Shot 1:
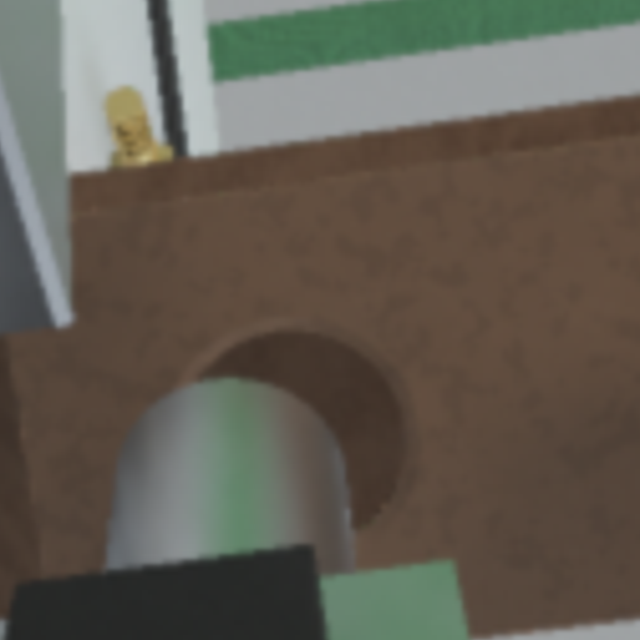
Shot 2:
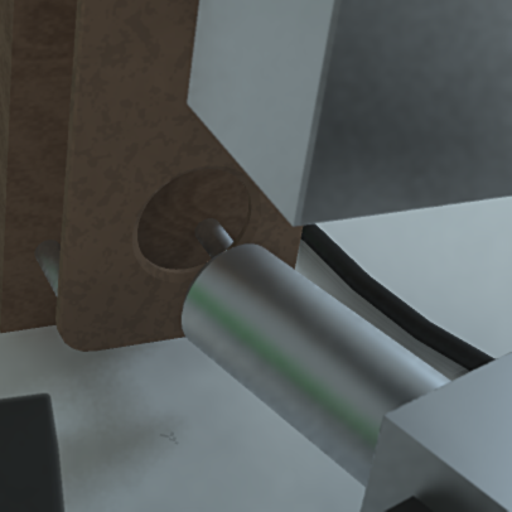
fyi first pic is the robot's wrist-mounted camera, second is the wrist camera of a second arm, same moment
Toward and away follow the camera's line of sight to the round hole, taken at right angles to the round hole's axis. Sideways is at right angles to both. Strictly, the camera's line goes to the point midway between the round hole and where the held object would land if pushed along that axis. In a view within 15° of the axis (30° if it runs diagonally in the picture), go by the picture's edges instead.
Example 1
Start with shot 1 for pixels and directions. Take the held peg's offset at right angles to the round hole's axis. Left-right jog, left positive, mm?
-4.9 mm
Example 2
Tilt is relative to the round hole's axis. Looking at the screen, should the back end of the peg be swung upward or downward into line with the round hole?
upward
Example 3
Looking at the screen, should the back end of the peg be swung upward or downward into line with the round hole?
upward
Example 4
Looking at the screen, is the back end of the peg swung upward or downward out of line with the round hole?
downward
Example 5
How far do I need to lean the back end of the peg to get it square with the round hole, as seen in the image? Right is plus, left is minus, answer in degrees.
-2°
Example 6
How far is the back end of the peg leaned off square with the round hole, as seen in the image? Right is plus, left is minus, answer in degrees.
2°
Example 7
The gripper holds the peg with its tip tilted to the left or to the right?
The tip is tilted to the left.
